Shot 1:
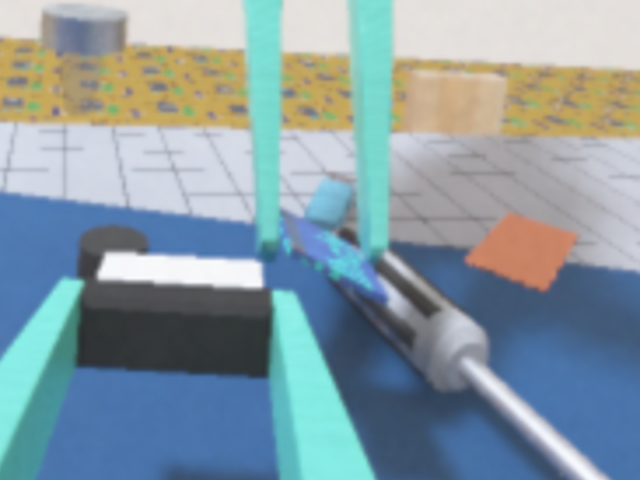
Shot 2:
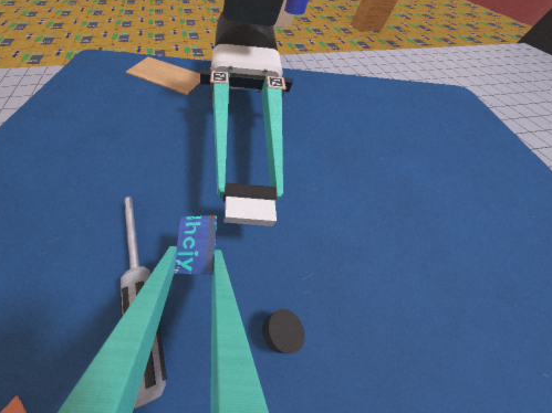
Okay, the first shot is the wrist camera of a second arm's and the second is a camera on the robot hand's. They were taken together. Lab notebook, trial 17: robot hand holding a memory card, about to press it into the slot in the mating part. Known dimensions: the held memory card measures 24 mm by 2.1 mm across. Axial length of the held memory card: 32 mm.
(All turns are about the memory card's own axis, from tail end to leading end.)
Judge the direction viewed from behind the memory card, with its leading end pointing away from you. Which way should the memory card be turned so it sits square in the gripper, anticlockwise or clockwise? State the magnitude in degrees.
Clockwise, 24°
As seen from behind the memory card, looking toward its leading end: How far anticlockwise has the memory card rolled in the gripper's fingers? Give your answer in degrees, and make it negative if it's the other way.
24
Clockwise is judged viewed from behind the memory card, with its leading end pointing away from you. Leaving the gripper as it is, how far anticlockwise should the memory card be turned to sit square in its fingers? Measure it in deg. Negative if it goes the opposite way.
-24
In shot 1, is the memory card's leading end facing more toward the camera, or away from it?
Toward
